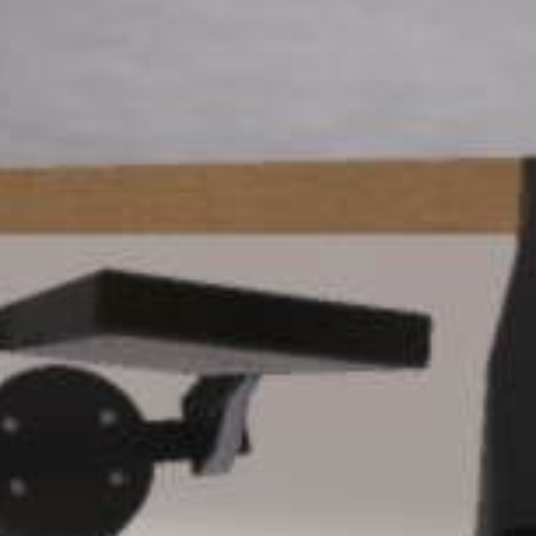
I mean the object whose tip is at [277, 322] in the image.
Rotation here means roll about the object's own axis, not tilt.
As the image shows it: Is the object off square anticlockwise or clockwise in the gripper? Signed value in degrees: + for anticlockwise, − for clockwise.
-10

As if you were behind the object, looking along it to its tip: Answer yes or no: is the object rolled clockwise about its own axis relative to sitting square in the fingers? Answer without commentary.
no
